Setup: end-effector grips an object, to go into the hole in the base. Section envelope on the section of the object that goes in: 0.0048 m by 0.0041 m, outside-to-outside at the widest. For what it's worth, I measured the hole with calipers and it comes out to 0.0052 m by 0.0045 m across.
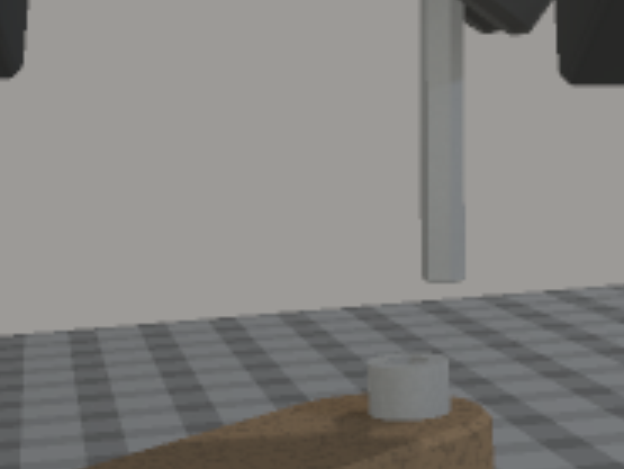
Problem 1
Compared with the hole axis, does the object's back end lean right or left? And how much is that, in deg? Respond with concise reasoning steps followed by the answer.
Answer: Tip at (442, 281)
20 mm back along its center line: (442, 95)
If it were straight, that would be at (433, 95)
The difference has a component of 8.4 px right
At about 9.43 px/mm, that's 8.4 / 9.43 = 0.9 mm
Its back end leans asin(0.9 / 20) = 3° that way, so its tip points left
Answer: 3° right
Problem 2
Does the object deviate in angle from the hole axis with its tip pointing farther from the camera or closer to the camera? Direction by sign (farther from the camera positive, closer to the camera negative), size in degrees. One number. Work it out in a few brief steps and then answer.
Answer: If it were straight, the object would be seen about 82° from end-on
It's seen about 80° from end-on
Its back end leans 82 - 80 = 2° closer to the camera, so its tip points farther from the camera
Answer: +2
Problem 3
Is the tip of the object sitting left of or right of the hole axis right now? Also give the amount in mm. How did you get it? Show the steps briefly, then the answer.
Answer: Tip at (442, 281), hole at (407, 360)
Gap along the axis ≈ 8.6 mm
Pushed straight in, it lands at (446, 359)
Its miss has a component of 39.6 px right
Scale that way ≈ 9.2 px/mm
Offset = 39.6 / 9.2 = 4.3 mm
Answer: 4.3 mm right
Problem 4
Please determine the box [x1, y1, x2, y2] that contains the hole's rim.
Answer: [385, 355, 428, 364]
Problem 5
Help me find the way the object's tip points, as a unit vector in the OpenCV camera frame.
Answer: [0.02, 0.99, 0.14]
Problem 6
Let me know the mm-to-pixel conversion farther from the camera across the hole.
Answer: 1.7
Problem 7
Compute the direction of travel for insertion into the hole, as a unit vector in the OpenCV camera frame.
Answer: [0.06, 0.99, 0.10]
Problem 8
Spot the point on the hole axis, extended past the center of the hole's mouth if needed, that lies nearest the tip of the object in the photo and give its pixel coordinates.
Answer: (403, 282)
